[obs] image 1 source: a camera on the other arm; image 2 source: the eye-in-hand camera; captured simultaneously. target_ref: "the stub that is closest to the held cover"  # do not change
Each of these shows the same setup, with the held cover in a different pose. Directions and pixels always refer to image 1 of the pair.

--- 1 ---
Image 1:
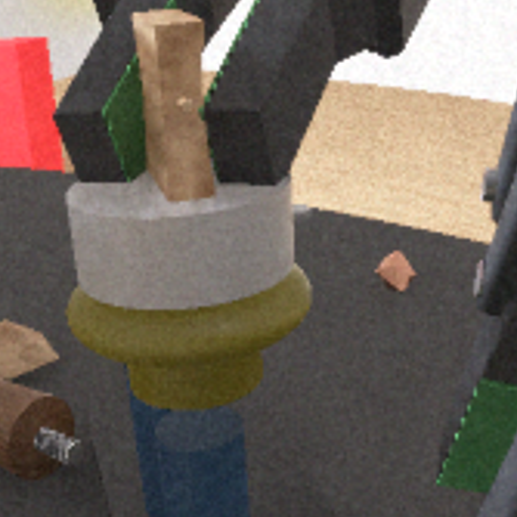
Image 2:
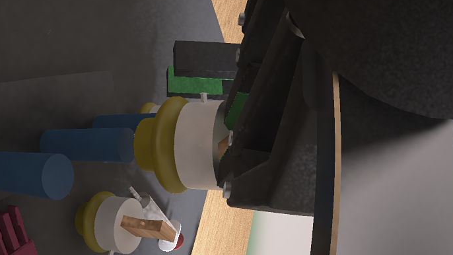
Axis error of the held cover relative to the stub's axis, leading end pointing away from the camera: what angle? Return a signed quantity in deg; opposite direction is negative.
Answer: 0

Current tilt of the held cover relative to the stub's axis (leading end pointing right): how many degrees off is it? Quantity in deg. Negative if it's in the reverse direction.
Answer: 0

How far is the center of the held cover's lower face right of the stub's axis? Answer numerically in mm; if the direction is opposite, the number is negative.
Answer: 0.4
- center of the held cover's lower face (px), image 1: (196, 377)
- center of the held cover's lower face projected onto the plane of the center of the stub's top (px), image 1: (201, 426)

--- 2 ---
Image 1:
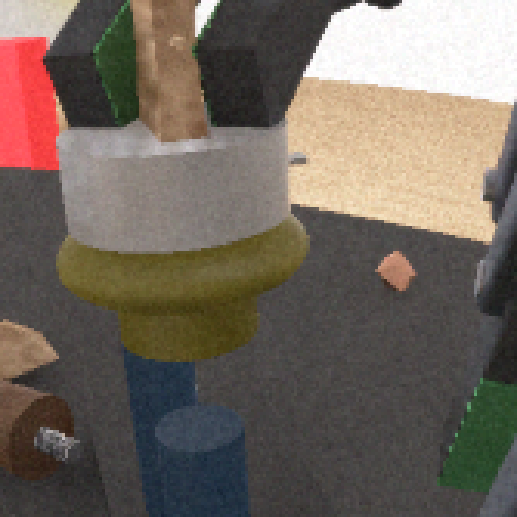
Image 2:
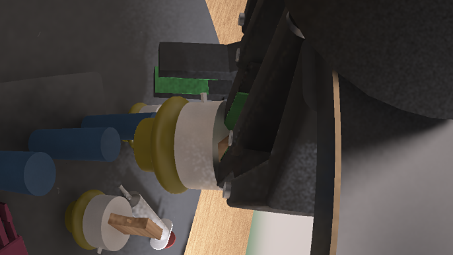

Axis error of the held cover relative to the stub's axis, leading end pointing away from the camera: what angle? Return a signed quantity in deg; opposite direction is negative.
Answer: 0

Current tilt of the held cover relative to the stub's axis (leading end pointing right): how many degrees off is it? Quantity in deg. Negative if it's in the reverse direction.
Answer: 0

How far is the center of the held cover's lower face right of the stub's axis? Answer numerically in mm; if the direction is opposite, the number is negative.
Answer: 0.0
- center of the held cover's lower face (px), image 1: (189, 330)
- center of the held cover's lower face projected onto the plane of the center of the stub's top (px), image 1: (199, 426)
